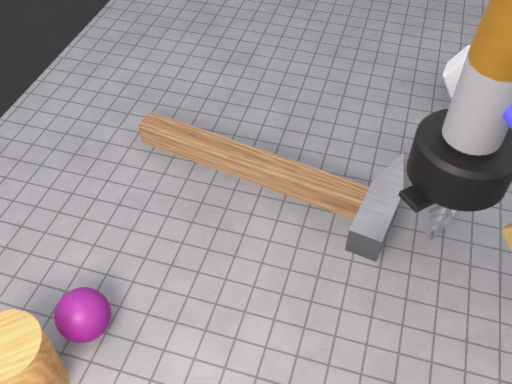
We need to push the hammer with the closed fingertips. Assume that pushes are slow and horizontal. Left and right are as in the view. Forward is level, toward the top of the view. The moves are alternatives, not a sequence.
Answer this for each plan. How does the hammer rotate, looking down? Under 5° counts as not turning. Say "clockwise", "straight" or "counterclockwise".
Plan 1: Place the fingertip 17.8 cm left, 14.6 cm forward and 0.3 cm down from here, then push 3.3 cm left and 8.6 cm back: counterclockwise
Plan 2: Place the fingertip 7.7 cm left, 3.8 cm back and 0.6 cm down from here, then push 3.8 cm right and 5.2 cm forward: counterclockwise
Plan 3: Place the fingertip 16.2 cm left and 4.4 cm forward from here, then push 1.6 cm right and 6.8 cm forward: clockwise
